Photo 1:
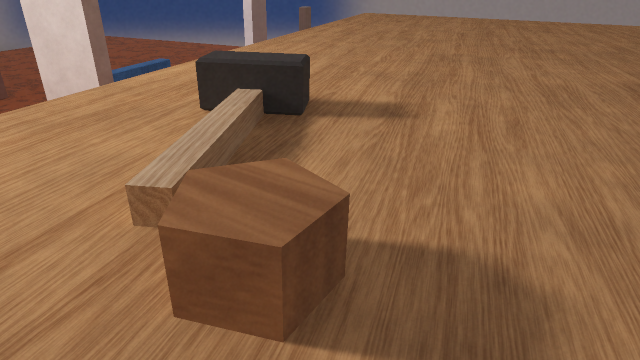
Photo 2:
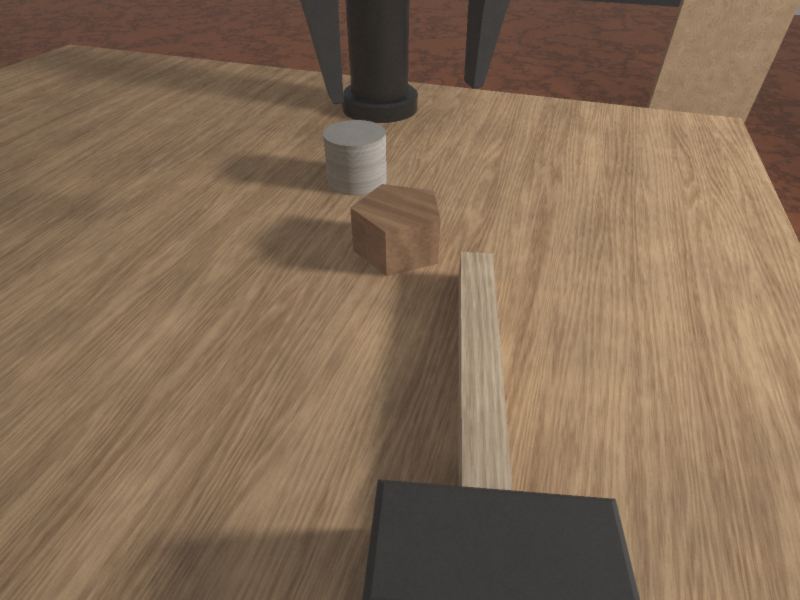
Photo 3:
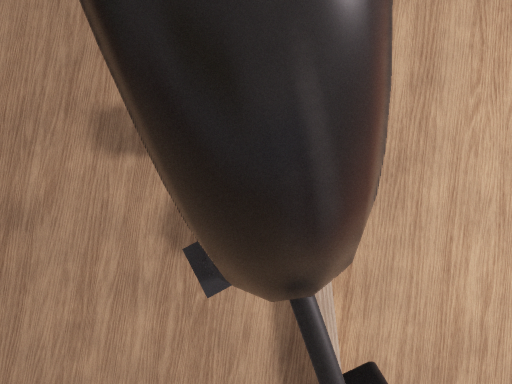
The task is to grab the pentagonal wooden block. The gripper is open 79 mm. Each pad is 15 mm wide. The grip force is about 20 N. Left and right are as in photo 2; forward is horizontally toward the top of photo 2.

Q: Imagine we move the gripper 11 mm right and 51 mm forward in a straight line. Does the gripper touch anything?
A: No
